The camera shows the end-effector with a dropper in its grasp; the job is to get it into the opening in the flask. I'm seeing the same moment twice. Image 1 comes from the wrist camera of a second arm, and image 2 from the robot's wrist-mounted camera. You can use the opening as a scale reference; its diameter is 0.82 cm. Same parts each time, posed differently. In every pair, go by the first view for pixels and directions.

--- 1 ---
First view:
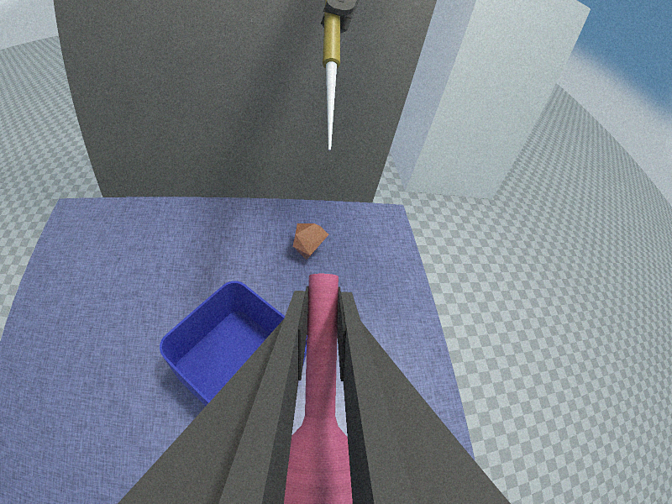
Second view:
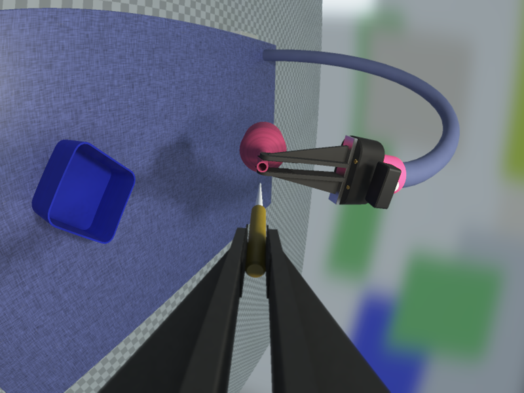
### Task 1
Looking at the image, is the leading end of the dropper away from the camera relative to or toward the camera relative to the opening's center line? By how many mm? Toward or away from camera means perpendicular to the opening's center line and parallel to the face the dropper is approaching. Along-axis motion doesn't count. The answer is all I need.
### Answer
1.5 mm away

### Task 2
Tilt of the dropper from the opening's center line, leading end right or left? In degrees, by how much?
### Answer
0.5° right

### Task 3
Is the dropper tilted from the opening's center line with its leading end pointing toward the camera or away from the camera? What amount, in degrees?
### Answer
0.0°
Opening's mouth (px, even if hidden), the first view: x=323, y=276

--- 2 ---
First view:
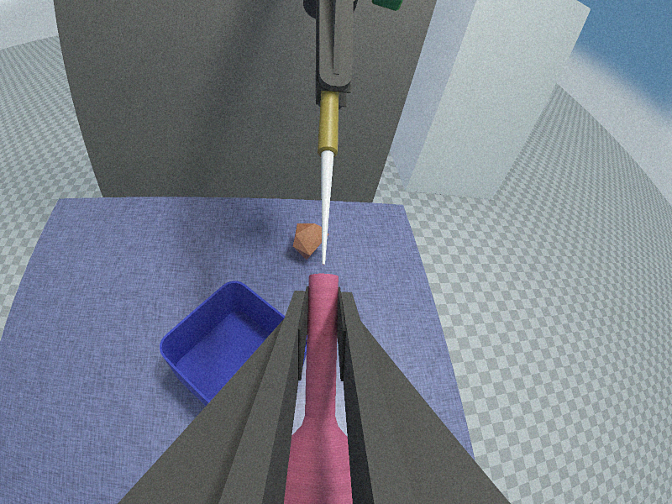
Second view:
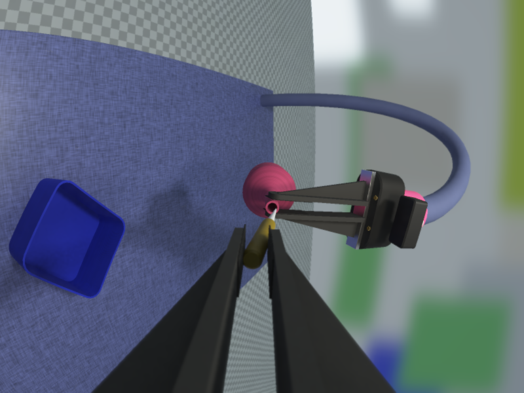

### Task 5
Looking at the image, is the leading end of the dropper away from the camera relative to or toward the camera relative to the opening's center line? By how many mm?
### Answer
2.8 mm toward

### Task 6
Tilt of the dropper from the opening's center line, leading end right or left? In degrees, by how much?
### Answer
0.3° left

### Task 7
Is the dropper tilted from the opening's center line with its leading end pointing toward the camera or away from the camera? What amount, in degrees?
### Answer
8.3° toward
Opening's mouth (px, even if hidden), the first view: x=323, y=276

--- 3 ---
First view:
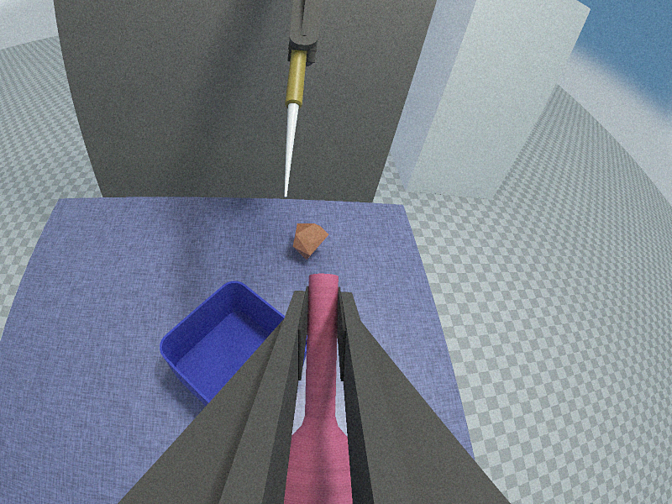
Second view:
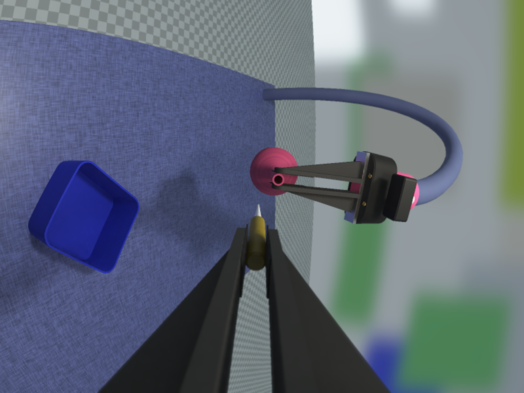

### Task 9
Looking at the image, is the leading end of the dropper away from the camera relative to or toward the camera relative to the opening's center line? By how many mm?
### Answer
17.3 mm away

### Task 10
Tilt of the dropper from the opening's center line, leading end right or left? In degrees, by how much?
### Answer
0.0°

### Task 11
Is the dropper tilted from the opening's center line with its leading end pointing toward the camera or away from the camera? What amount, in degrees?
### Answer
0.0°
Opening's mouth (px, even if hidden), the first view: x=323, y=276

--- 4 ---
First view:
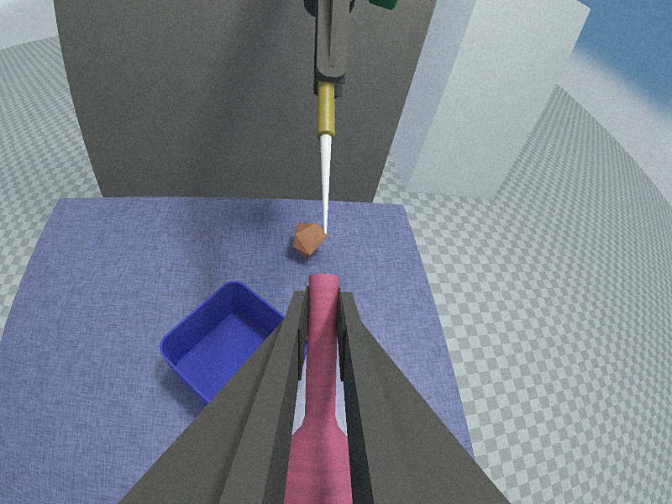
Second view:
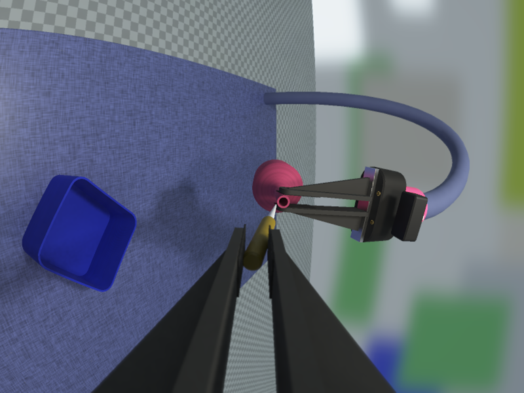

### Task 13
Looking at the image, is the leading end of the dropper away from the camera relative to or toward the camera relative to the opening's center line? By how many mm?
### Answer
8.0 mm away

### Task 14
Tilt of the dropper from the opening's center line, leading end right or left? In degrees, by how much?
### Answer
1.3° right

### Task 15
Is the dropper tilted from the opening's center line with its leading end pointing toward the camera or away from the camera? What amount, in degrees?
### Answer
8.0° toward
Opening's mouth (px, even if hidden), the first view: x=323, y=276

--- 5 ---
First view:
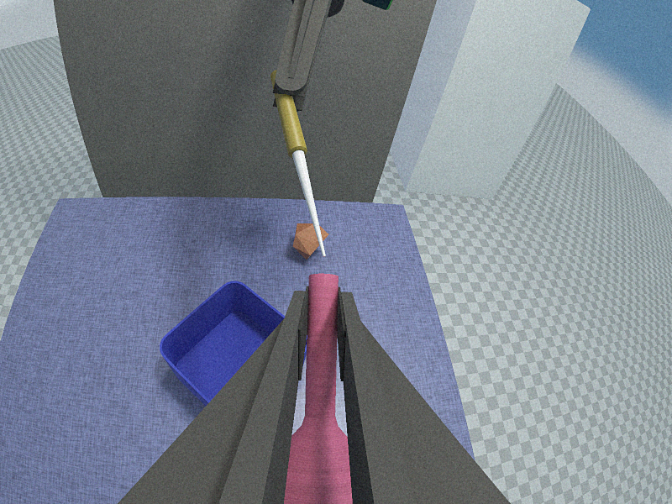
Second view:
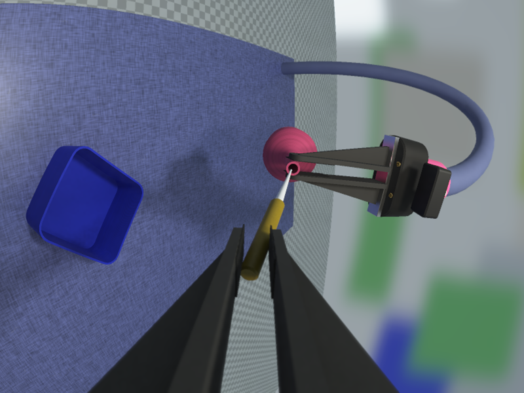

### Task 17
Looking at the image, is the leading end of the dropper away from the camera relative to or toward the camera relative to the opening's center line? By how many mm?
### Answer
1.9 mm away

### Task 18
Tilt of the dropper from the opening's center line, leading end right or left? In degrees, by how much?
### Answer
15.0° right

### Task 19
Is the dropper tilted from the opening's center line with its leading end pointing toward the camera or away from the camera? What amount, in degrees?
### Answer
8.7° toward
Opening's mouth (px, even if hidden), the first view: x=323, y=276

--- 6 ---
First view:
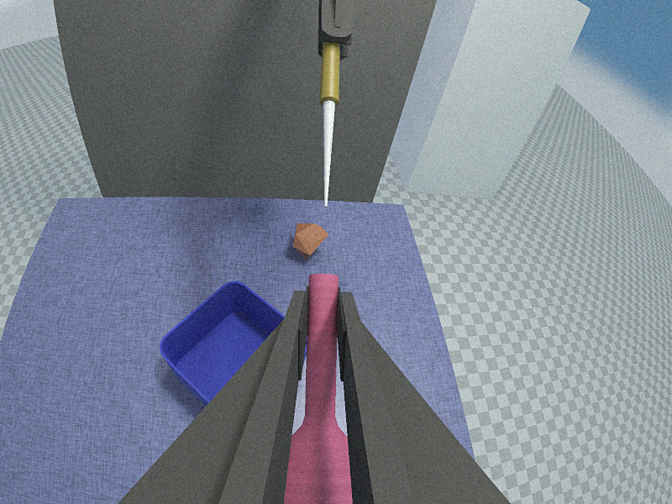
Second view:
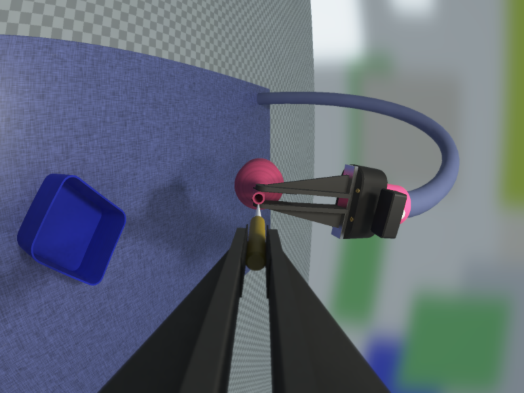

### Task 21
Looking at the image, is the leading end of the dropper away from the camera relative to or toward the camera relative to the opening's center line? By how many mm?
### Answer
0.0 mm

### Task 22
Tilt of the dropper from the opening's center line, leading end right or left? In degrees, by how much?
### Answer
0.0°

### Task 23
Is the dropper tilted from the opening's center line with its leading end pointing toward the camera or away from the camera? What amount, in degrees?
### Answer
0.0°
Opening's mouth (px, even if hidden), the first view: x=323, y=276
